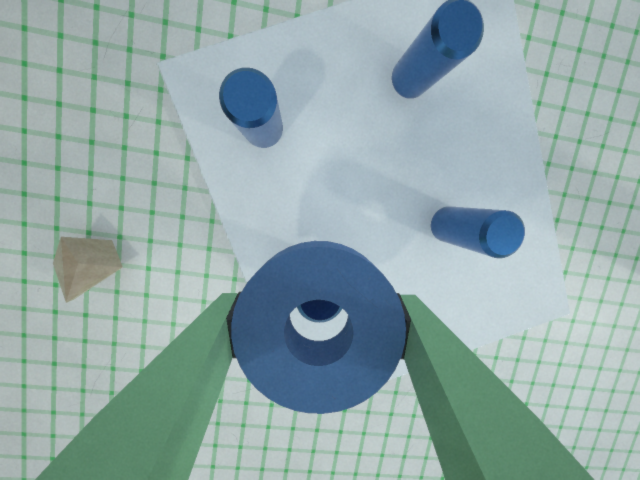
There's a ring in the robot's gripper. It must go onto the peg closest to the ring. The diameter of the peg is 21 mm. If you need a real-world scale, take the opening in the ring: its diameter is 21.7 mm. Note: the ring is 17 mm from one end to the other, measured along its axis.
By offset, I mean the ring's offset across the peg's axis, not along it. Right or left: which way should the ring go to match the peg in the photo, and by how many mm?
Right, 2 mm
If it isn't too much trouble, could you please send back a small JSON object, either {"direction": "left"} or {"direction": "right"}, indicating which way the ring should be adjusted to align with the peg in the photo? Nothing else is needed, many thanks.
{"direction": "right"}
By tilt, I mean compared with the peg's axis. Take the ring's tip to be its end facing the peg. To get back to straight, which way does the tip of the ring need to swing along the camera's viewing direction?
Toward the camera
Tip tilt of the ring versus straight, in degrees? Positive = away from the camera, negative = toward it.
+3.7°
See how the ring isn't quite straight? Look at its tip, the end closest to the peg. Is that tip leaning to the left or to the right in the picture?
Right
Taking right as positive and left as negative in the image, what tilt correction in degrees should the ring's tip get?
-4.0°
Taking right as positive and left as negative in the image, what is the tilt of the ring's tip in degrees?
4.0°
